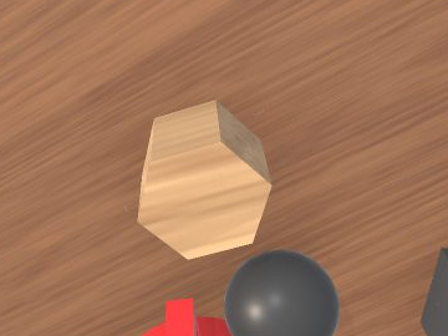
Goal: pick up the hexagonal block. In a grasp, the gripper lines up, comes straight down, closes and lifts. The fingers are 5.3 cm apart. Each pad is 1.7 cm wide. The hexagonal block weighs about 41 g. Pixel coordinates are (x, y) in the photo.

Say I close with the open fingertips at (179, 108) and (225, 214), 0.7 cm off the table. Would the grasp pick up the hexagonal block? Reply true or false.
true
